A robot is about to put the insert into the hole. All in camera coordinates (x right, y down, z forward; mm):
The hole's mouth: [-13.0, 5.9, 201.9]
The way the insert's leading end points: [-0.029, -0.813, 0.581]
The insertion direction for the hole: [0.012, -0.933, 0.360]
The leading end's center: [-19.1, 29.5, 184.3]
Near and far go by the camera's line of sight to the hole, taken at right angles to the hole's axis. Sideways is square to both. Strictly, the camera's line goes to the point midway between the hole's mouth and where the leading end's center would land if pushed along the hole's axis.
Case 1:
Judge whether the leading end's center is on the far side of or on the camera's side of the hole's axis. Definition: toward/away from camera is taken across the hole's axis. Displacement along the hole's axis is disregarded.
camera's side
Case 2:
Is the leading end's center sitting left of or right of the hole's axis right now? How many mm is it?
left, 6.5 mm
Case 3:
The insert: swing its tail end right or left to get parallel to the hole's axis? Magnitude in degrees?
left, 1°
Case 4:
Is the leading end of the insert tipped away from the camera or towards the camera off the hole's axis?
away
